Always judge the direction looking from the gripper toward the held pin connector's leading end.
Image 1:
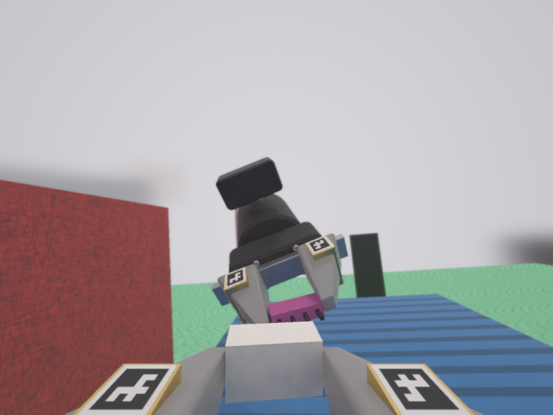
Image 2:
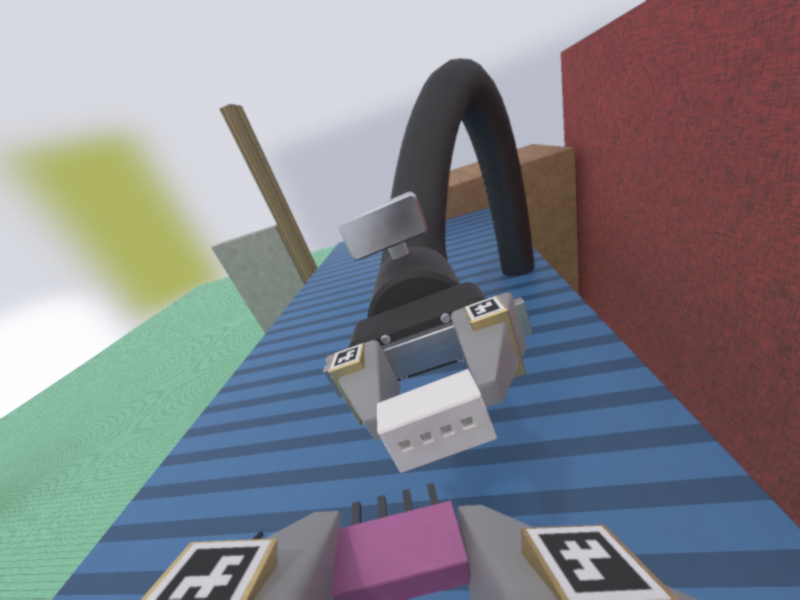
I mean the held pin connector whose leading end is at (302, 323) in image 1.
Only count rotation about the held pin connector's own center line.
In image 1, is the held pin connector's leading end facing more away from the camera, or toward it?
Toward

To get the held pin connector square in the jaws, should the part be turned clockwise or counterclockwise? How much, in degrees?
Clockwise, 10°
